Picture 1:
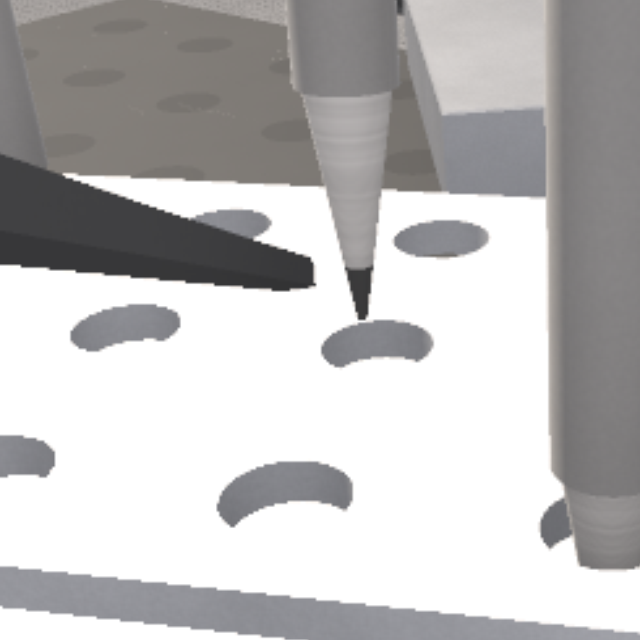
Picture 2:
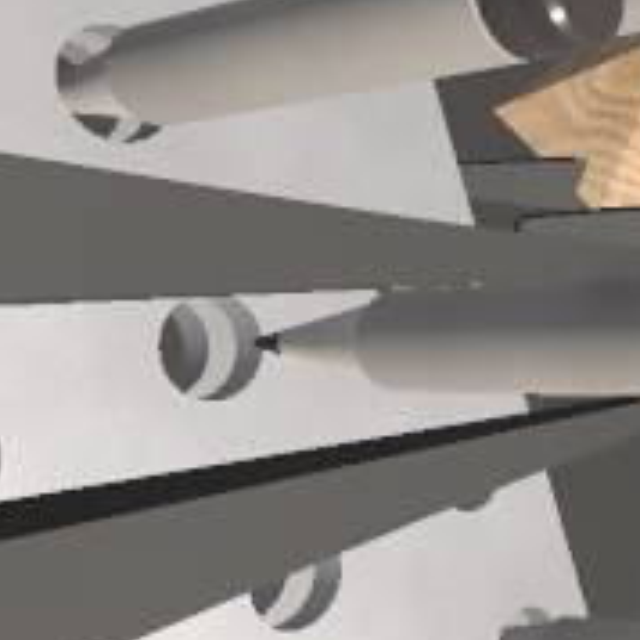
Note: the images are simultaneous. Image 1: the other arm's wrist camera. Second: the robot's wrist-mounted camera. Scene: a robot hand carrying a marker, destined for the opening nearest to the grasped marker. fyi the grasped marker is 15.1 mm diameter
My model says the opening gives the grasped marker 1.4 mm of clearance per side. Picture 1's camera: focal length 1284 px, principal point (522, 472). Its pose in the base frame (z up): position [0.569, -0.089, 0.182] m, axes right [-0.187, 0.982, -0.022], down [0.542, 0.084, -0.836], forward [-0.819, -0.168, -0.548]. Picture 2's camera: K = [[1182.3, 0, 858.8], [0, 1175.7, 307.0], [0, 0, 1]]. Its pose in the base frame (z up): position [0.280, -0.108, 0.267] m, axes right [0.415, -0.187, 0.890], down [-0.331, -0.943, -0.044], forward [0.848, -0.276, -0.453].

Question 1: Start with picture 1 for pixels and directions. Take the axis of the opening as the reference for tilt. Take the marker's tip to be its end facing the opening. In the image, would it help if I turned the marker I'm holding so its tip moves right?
Yes

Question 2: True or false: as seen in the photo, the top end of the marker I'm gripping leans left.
False

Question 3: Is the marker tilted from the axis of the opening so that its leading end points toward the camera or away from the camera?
toward

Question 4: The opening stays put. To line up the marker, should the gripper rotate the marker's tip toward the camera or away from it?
Rotate the tip 3.7° away from the camera.

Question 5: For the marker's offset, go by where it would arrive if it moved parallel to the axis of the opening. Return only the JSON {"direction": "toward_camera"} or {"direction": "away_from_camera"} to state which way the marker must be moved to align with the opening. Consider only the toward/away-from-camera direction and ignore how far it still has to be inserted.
{"direction": "away_from_camera"}

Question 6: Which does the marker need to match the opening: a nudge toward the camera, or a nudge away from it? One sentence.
It needs a nudge away from the camera.
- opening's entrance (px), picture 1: (377, 345)
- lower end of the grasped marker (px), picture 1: (362, 318)
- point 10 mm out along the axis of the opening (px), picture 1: (371, 287)
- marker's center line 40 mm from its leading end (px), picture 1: (344, 48)
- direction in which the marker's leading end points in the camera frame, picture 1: [0.00, 0.87, 0.49]
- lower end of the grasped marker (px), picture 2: (257, 343)
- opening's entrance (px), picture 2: (213, 346)
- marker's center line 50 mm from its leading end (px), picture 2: (470, 339)
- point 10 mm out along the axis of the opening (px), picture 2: (253, 344)
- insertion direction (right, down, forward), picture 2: [-0.89, 0.04, 0.45]
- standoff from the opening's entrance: 6.3 mm
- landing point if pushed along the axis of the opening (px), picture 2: (231, 344)
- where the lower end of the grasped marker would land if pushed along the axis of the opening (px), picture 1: (366, 354)
